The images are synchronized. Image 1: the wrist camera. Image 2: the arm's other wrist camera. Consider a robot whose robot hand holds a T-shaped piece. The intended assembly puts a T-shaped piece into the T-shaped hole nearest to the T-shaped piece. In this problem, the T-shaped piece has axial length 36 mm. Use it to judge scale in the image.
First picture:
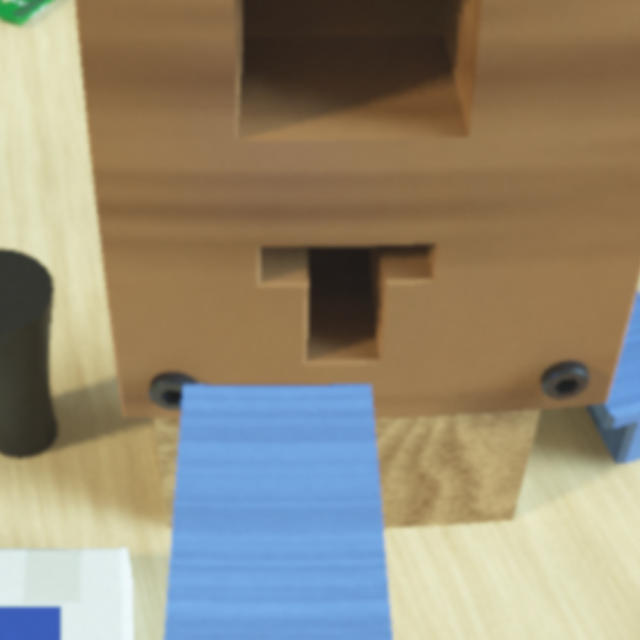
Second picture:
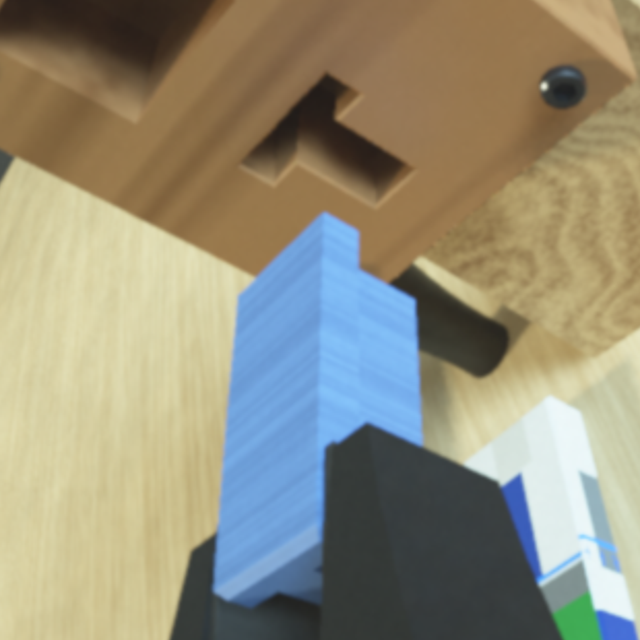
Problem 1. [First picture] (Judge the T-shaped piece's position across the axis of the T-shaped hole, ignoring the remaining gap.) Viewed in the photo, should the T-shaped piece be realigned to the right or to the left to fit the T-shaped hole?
Right
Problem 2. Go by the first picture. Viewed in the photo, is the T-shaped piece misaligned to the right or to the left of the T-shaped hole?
Left
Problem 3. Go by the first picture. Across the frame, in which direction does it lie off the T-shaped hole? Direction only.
left
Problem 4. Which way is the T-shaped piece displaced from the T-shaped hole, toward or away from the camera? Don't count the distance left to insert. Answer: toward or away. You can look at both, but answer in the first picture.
away
